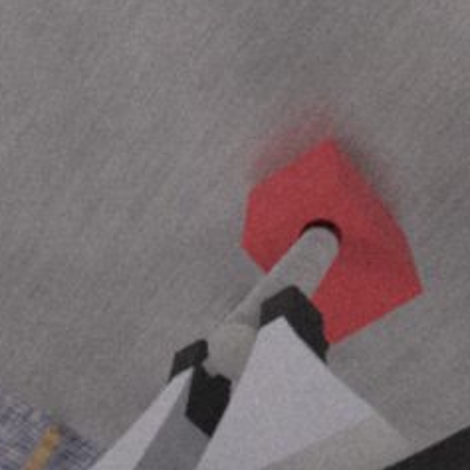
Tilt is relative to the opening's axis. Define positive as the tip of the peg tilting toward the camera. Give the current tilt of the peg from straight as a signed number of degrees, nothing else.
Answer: -17
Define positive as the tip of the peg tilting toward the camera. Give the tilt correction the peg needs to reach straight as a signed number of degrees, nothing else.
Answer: 17
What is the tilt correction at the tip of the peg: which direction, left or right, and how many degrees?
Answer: Left, 11°
